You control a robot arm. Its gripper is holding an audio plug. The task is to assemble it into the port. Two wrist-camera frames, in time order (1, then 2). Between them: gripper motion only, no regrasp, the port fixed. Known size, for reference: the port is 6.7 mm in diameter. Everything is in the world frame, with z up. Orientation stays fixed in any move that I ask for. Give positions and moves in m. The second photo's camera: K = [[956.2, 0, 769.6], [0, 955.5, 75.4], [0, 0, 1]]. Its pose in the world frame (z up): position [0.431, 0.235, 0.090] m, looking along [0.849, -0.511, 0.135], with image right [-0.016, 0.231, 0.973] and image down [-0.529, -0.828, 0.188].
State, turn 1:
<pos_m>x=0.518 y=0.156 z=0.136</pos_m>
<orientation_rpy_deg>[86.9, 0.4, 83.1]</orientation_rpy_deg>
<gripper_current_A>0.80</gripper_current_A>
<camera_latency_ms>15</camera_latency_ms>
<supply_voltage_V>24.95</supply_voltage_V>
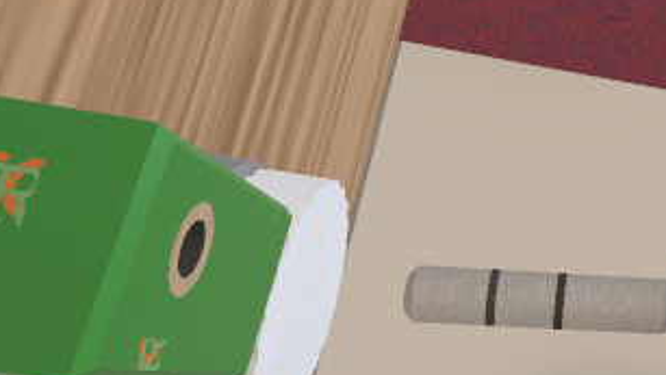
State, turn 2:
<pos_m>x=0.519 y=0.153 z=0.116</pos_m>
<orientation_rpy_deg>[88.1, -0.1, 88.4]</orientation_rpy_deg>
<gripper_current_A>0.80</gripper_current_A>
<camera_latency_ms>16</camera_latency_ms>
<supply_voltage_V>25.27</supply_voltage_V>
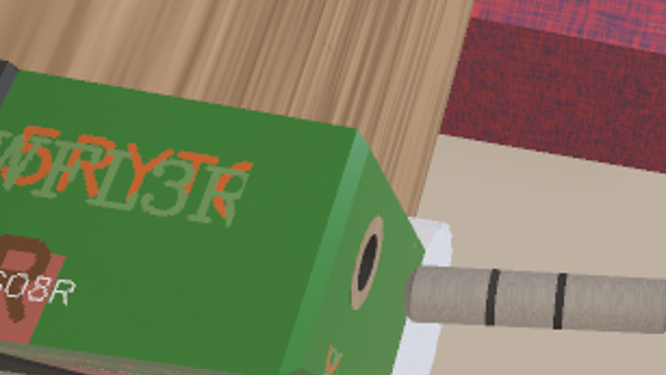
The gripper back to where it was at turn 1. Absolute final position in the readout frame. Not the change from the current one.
x=0.518 y=0.156 z=0.136
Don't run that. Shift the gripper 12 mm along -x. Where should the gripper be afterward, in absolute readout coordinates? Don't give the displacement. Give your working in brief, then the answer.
Now at x=0.519 y=0.153 z=0.116
Move by x=-0.012 y=0.000 z=0.000
x: 0.519 - 0.012 = 0.507
y: 0.153 + 0.000 = 0.153
z: 0.116 + 0.000 = 0.116
Final answer: x=0.507 y=0.153 z=0.116
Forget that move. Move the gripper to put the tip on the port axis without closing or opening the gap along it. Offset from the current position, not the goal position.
x=0.004 y=0.000 z=0.000
